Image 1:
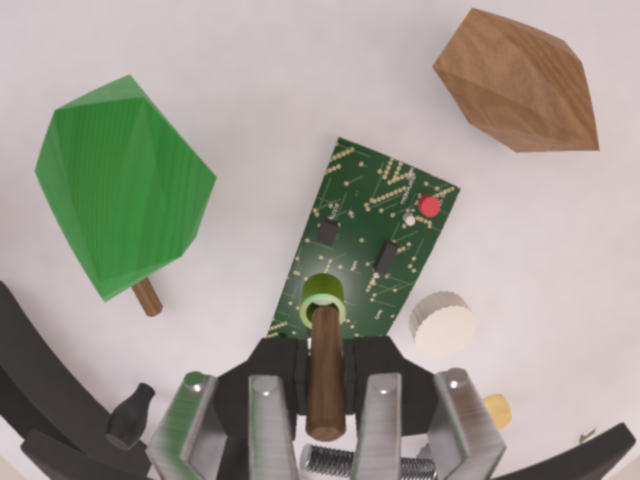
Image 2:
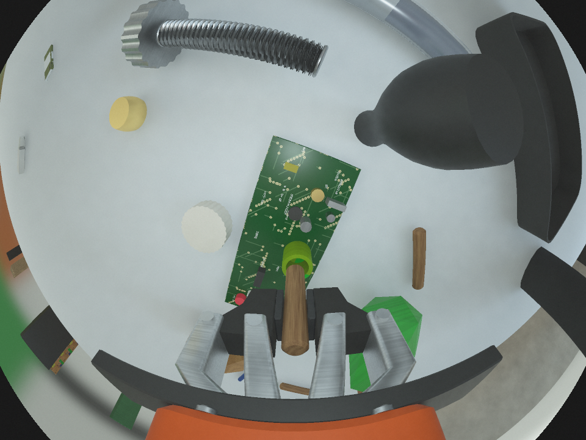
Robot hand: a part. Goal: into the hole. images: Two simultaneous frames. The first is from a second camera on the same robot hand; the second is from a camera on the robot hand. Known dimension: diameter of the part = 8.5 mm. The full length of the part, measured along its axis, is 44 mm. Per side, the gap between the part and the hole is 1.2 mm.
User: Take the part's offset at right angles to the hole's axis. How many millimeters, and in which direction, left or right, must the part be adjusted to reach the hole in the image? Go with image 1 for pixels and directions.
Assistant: 1.0 mm, left
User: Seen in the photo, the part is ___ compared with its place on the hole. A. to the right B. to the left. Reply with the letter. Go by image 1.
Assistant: A
